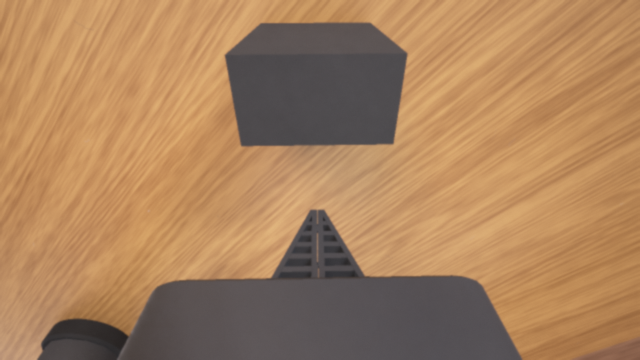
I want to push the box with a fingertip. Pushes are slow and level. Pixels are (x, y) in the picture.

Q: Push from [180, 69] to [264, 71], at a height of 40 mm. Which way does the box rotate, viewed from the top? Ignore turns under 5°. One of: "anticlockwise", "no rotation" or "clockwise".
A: no rotation
